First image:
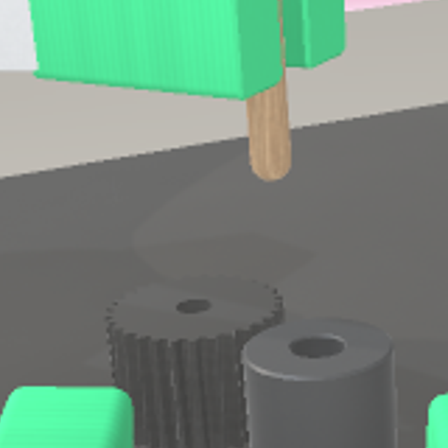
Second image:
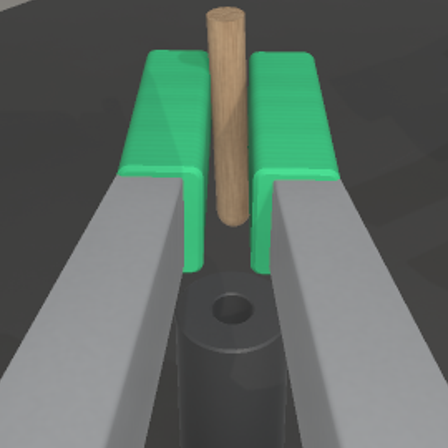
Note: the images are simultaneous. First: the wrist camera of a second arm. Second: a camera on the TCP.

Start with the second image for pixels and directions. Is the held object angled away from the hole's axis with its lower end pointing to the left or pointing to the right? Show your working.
Lower end at [234, 222]
30 mm back along its center line: [227, 50]
If it were straight, that would be at [234, 47]
The difference has a component of 7.8 px to the left
At about 7.17 px/mm, that's 7.8 / 7.17 = 1.1 mm
Its top leans asin(1.1 / 30) = 2° that way, so its lower end points to the right
Answer: right

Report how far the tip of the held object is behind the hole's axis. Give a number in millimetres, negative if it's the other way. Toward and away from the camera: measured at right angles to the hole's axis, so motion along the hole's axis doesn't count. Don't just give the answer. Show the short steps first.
The second image: lower end at [234, 222], hole at [232, 308]
The first image: lower end at [272, 179], hole at [317, 345]
Let g be the gap along the axis, d the offset away from the second image's camera, and s the offset to the right in the second image
s ≈ 0.3 mm
In the second image it looks 12.8 mm out along the axis: 0.74 g + 0.68 d = 12.8
In the first image it looks 21.4 mm out along the axis: 0.92 g - 0.21 d - 0.33 s = 21.4
Solving: g = 22.2 mm, d = -5.3 mm
Answer: -5.3

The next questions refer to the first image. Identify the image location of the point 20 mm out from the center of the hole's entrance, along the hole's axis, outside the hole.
[309, 200]

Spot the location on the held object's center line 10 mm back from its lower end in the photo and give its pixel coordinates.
[266, 100]

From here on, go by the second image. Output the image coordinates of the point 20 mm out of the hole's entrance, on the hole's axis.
[232, 214]

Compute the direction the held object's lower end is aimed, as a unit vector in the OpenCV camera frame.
[0.04, 0.89, 0.45]

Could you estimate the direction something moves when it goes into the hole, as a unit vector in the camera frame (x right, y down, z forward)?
[0.01, 0.90, 0.43]

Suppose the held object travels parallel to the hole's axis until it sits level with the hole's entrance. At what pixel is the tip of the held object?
[233, 329]

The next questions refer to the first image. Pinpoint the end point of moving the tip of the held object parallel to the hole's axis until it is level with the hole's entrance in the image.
[283, 340]
